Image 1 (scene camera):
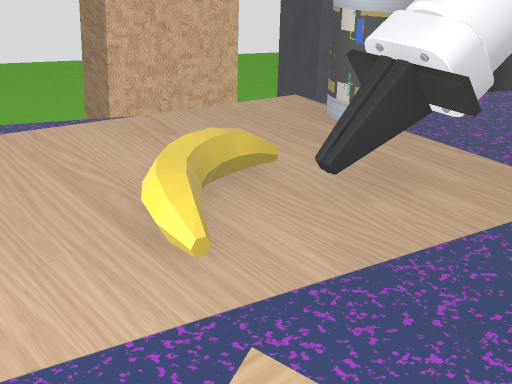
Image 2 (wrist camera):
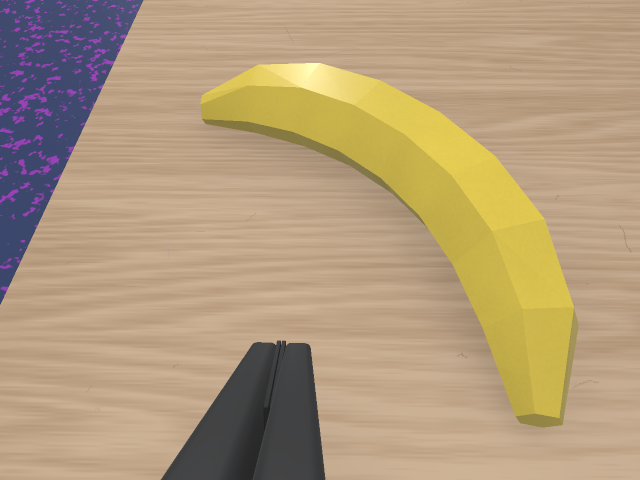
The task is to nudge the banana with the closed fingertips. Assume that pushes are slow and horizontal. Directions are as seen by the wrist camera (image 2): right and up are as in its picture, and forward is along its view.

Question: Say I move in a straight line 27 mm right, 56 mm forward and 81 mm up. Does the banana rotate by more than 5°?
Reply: Yes.

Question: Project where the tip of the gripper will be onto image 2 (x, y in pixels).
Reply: [374, 85]

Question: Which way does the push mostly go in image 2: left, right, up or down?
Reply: up

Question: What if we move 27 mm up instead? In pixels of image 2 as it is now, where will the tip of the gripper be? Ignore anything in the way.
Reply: [281, 237]

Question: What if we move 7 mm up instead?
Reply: [281, 327]

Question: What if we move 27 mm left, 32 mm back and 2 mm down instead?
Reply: [87, 425]
